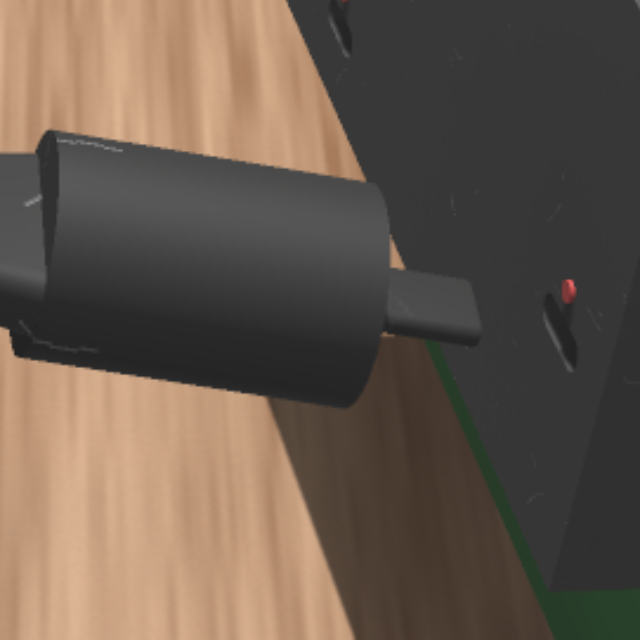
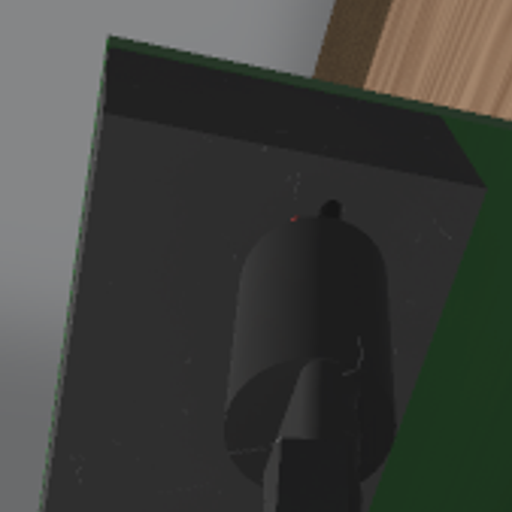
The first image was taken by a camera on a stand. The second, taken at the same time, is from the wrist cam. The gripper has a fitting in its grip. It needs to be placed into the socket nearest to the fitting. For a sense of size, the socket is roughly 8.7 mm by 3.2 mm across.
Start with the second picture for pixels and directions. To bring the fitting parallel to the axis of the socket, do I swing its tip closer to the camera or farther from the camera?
Farther

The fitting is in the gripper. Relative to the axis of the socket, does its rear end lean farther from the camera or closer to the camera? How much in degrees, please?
Farther, 4°

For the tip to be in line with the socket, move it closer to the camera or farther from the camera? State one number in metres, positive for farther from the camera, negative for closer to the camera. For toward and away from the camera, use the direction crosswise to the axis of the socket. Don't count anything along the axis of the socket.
+0.0030

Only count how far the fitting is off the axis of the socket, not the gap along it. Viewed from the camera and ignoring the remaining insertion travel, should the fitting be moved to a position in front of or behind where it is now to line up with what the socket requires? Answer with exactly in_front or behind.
behind

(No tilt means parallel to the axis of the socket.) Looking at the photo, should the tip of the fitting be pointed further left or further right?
It should be pointed further left.

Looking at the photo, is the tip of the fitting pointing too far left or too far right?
It's pointing too far right.

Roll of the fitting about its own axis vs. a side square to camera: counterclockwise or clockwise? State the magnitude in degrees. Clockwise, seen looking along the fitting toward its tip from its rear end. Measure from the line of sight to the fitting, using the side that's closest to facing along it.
Clockwise, 15°
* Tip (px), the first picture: (472, 313)
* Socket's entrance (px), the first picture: (560, 332)
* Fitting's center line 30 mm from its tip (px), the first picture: (127, 257)
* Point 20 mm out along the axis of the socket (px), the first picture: (336, 336)
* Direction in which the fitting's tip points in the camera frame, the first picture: [0.98, 0.17, 0.11]
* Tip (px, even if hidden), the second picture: (314, 243)
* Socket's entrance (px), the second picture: (326, 229)
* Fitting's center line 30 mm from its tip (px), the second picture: (310, 385)
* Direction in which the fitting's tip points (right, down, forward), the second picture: [0.05, -0.70, 0.72]
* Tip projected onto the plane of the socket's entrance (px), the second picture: (306, 215)
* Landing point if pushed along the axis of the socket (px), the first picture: (573, 311)

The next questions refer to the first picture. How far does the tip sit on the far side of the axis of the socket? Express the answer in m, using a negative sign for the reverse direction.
-0.0032

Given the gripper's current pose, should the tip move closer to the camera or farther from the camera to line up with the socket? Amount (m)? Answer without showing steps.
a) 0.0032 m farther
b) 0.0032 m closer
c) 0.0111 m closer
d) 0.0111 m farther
a
